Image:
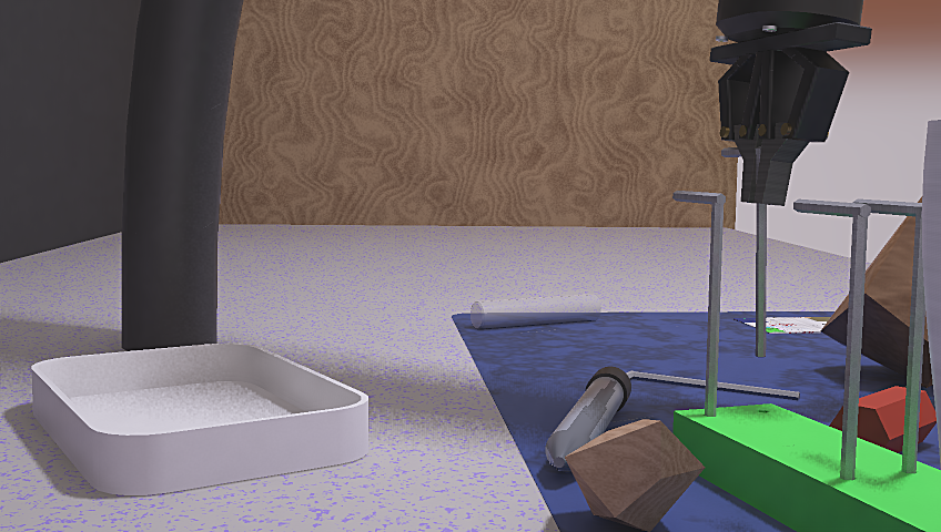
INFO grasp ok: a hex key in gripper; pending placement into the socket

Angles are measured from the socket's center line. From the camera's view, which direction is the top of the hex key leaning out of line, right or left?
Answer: Left

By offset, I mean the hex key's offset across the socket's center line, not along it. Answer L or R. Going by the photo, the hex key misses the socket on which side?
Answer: L

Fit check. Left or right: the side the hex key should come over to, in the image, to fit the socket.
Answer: Right

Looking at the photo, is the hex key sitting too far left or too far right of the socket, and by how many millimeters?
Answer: Too far left, 1.5 mm

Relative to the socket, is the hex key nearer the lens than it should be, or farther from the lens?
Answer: Farther
